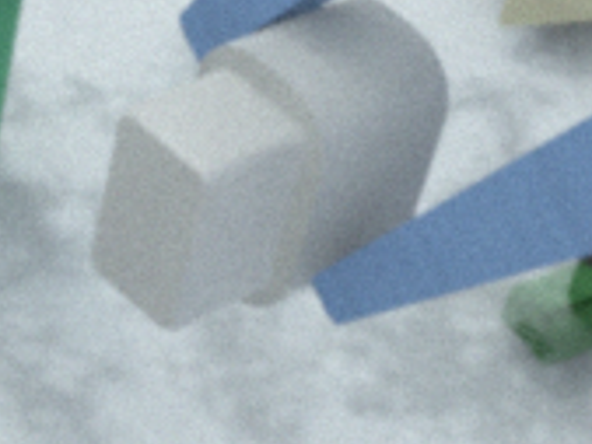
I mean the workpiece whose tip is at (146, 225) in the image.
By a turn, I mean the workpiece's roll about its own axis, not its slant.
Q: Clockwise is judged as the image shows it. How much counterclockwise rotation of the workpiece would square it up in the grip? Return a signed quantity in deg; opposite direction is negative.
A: -31
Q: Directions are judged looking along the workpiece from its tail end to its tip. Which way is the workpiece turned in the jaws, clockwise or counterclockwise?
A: clockwise
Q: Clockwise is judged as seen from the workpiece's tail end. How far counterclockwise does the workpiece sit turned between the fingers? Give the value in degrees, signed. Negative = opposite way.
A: -31
